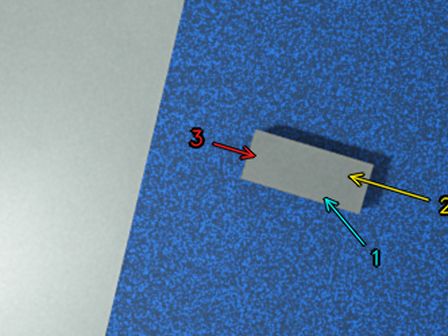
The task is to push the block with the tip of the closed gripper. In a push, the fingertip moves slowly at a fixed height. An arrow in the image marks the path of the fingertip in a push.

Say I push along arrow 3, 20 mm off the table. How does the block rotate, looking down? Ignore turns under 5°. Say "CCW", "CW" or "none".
none
